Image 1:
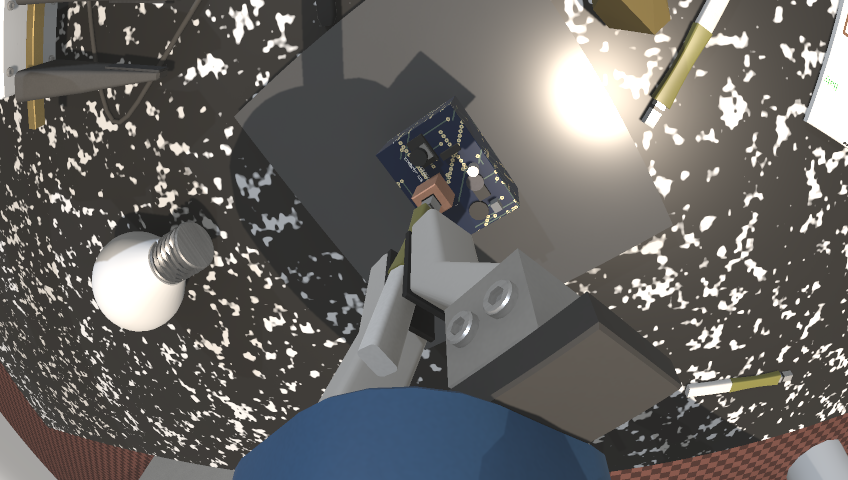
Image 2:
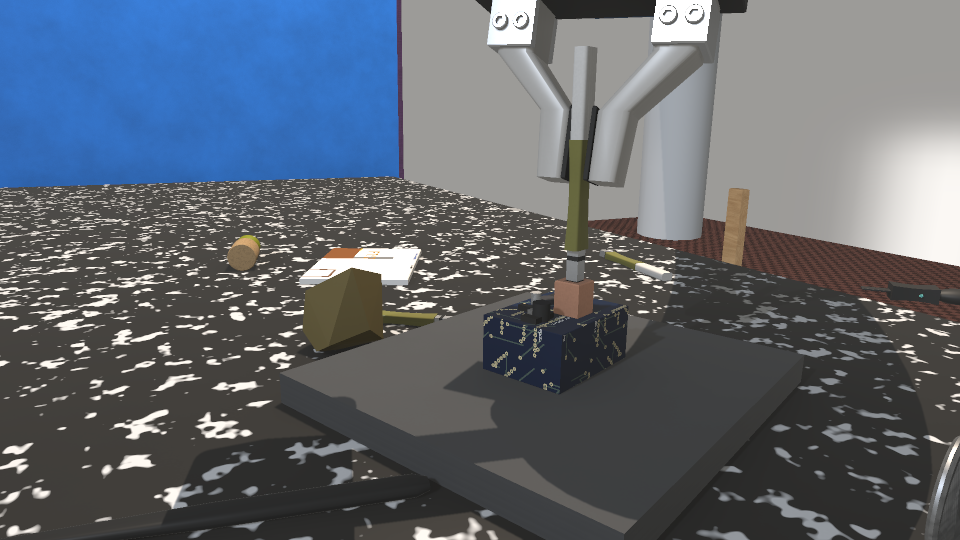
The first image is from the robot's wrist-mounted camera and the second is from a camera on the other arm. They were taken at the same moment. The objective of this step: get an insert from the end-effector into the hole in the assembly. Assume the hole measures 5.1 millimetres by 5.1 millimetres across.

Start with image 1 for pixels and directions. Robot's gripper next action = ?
It's lined up and straight, so push it straight in.
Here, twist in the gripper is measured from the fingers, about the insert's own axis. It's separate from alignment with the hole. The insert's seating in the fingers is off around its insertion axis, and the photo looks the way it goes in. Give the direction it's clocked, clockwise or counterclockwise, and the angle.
clockwise, 14°
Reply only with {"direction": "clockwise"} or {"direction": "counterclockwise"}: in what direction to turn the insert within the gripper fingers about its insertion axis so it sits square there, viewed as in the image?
{"direction": "counterclockwise"}
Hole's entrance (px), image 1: x=431, y=203
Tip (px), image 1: x=431, y=203
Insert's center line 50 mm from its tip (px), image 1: x=405, y=279
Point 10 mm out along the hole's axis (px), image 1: x=427, y=214
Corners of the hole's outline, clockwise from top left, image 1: x=421, y=201, x=433, y=193, x=441, y=205, x=429, y=212
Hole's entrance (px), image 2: x=574, y=280
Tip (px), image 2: x=574, y=279
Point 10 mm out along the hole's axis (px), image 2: x=575, y=253
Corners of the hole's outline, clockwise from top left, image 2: x=564, y=280, x=572, y=277, x=584, y=280, x=576, y=282
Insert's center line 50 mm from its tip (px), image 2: x=581, y=139
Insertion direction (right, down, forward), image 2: [-0.01, 0.97, 0.23]
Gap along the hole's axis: 0.2 mm
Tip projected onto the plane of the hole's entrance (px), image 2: x=574, y=280
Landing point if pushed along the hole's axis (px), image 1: x=431, y=203
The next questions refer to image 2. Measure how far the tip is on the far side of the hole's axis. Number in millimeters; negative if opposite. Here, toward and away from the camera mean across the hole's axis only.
0.1
